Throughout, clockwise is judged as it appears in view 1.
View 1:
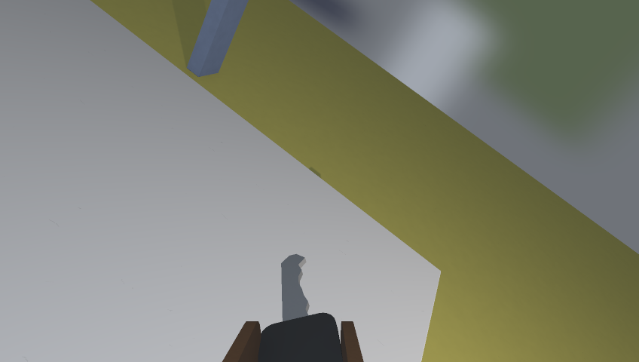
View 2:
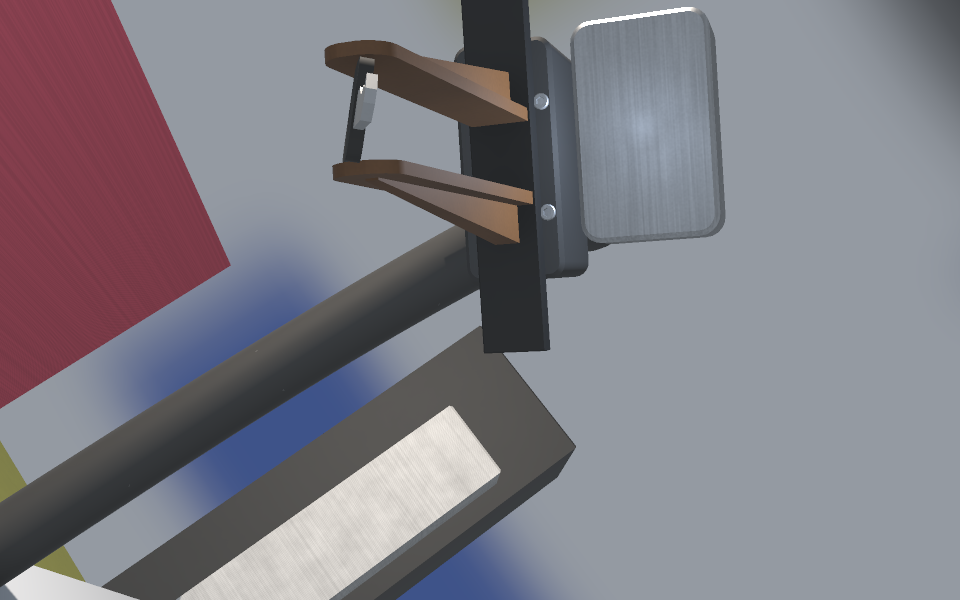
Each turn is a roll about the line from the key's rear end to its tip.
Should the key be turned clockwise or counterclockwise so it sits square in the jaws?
clockwise
